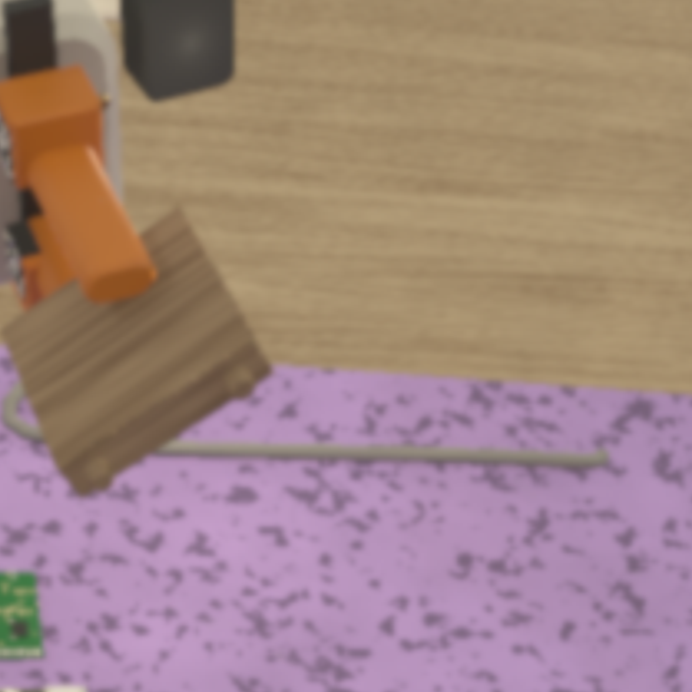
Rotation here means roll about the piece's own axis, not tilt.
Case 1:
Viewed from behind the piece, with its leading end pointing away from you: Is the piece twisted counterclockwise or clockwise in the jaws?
Clockwise
